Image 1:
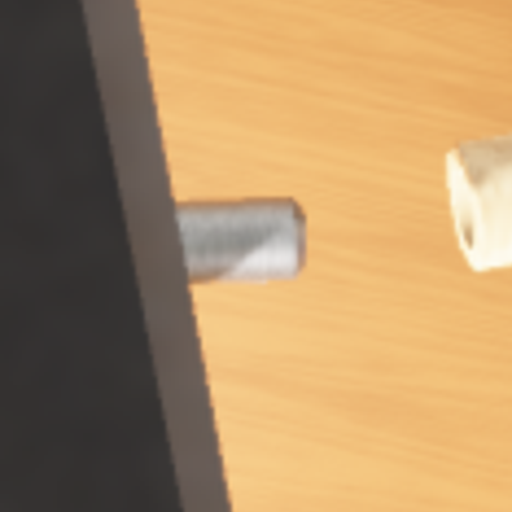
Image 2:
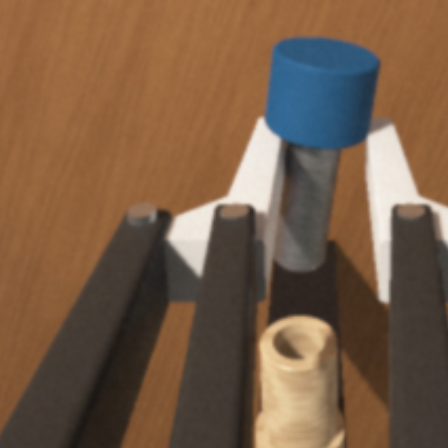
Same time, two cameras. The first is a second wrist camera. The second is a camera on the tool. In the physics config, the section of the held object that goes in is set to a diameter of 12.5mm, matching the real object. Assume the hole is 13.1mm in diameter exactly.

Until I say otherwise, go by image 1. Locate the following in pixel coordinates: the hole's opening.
(463, 207)
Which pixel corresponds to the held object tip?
(304, 237)
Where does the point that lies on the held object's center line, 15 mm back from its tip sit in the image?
(203, 241)
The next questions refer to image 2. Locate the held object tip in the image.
(297, 261)
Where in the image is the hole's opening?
(298, 340)
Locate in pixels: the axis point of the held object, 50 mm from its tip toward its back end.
(325, 60)
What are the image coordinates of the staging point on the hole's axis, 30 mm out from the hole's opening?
(297, 234)
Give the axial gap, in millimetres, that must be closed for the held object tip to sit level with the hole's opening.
24.3 mm
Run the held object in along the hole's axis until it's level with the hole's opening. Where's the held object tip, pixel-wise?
(299, 348)
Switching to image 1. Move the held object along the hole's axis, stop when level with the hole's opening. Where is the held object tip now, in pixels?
(467, 209)
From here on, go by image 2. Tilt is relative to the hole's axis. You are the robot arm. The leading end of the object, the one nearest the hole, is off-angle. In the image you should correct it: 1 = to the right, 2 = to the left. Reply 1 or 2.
1
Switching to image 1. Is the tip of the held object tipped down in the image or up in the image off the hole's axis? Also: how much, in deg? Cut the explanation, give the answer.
down, 7°
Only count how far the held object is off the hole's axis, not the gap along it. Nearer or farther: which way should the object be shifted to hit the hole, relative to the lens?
Farther
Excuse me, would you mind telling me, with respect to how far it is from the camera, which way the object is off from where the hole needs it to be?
Too near the camera
